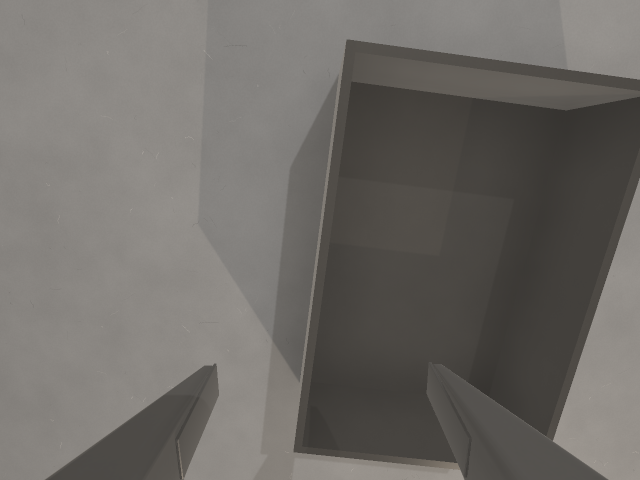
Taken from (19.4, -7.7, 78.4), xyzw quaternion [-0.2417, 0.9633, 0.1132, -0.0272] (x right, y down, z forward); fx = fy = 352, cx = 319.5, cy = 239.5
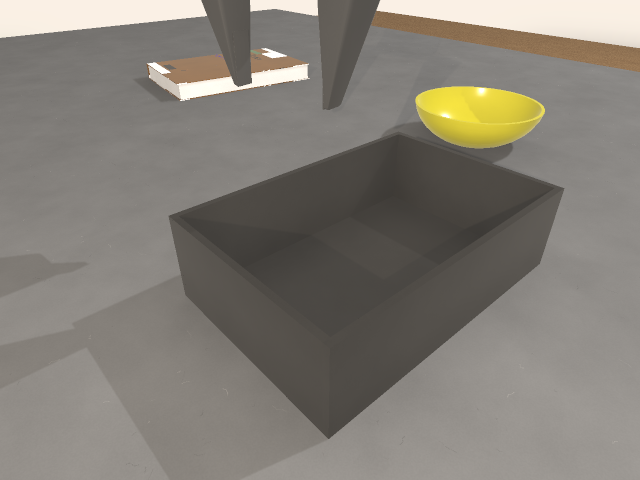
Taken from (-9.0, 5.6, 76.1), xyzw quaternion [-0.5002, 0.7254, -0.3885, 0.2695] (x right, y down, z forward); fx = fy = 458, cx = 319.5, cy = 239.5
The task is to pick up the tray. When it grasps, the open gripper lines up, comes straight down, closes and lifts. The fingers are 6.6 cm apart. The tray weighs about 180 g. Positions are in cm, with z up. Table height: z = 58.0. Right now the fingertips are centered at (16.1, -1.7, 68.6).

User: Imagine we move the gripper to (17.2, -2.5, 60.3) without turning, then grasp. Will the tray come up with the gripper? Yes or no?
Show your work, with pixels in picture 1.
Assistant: Open fingertips: (249, 263) and (372, 262)
Their height above the table: 2.3 cm
Way in: clear.
The fingers overlap it by 3.3 cm from their tips.
Width at the pads: 0.4 cm
Once gripped, the pads press on it about 5° from head-on.
Weight: about 180 g
Center of mass: (432, 266), 6.2 cm horizontally from the middle of where it's gripped
The pads can hold that.
Answer: Yes
